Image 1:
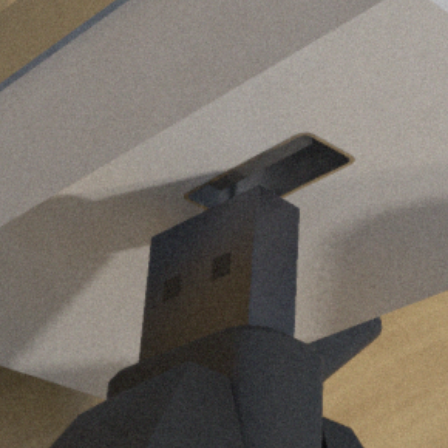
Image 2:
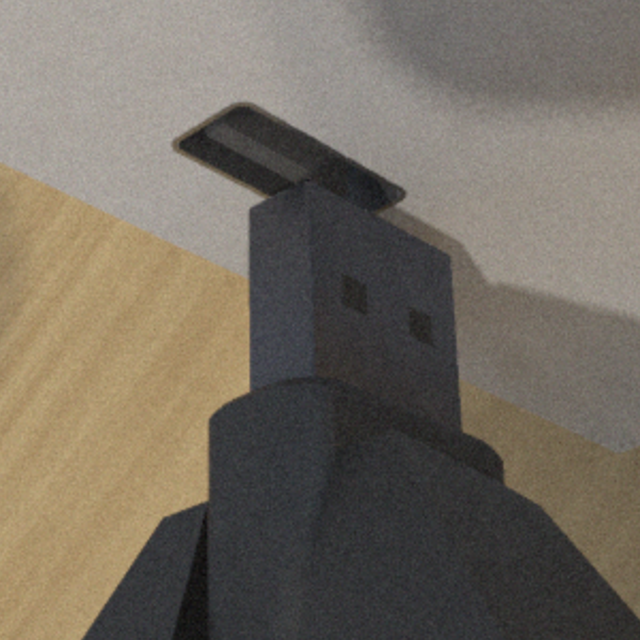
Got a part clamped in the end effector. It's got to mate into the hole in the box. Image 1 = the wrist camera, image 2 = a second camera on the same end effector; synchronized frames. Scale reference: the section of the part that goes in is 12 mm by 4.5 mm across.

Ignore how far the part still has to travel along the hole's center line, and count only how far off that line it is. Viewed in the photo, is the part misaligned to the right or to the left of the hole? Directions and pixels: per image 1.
Left

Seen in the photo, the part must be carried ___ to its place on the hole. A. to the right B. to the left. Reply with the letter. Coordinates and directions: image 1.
A

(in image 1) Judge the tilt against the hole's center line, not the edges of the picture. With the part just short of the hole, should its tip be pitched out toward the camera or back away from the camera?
Out toward the camera

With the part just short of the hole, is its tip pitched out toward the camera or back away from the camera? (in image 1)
Back away from the camera

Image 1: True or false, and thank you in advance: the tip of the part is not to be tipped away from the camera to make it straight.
True

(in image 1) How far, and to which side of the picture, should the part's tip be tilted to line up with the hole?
3° to the left

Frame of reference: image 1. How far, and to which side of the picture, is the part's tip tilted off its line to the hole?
3° to the right

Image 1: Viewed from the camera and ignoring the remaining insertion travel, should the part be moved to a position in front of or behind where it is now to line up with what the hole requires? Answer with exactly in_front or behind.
in_front

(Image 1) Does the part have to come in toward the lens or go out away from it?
in
